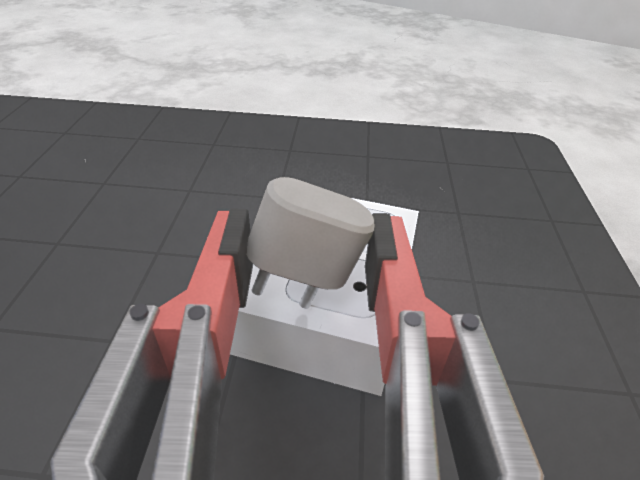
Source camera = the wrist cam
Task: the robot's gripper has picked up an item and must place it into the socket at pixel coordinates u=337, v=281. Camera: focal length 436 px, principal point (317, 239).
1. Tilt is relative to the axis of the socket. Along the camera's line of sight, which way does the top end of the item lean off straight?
Away from the camera
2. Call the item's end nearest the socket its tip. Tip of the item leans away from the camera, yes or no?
No
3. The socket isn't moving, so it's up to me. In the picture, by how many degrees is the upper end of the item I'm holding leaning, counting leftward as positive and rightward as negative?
-20°
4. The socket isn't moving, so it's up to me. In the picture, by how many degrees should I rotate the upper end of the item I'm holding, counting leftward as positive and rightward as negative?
20°
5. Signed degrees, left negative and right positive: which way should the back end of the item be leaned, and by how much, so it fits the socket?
-20°
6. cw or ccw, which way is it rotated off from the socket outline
ccw
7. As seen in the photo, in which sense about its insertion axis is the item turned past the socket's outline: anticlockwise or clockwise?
anticlockwise
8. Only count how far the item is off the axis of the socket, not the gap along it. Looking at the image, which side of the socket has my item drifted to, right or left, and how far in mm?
Left, 22.4 mm
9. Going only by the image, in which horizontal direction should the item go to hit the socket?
Rightward
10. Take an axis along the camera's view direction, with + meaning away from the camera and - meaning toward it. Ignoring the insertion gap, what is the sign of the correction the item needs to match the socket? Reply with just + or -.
+
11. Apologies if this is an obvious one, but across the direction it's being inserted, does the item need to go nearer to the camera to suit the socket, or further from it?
further
